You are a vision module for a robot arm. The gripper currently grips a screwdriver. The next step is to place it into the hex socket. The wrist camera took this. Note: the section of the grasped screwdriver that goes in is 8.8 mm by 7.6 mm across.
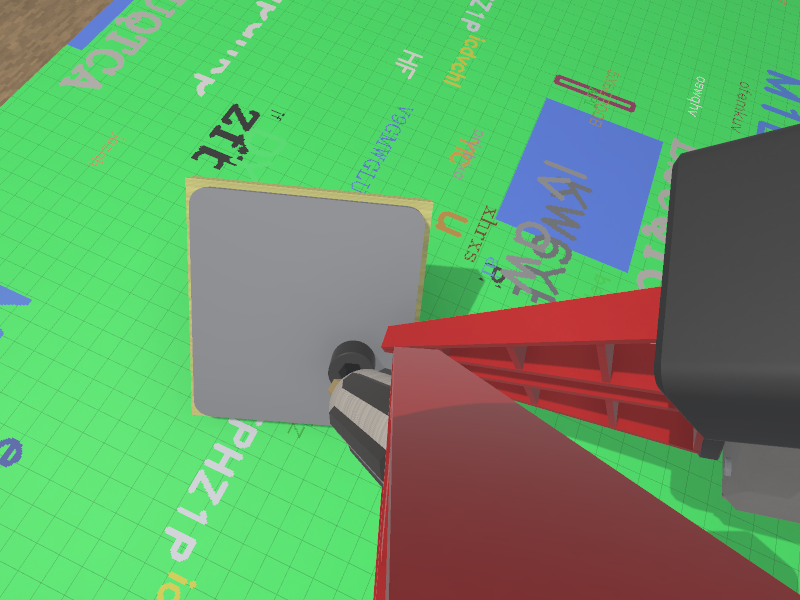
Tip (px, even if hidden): x=339, y=389
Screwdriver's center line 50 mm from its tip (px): x=376, y=412
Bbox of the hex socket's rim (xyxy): [339, 363, 363, 384]
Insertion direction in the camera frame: [-0.02, -0.30, 0.95]
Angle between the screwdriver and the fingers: 26°
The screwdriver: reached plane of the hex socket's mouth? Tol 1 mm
No
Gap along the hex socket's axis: 9.6 mm
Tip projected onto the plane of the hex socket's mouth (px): x=342, y=377
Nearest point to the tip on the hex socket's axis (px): x=349, y=386
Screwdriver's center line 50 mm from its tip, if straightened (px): x=321, y=482
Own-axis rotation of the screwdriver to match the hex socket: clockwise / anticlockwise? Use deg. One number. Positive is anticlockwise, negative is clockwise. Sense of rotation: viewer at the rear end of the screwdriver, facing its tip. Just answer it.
-1
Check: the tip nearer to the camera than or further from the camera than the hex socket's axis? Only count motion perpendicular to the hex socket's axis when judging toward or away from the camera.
Further
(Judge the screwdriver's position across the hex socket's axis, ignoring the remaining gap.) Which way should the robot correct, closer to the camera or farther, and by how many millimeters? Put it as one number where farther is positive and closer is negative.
-1.9 mm
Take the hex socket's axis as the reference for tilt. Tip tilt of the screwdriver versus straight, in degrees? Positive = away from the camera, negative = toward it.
+23°
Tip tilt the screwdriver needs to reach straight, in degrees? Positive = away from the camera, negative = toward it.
-23°
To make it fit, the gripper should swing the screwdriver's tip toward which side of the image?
Right
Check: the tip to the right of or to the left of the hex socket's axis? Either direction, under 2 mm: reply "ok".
Left
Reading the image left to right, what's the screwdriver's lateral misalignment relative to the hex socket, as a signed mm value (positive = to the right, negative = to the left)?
-3.0 mm
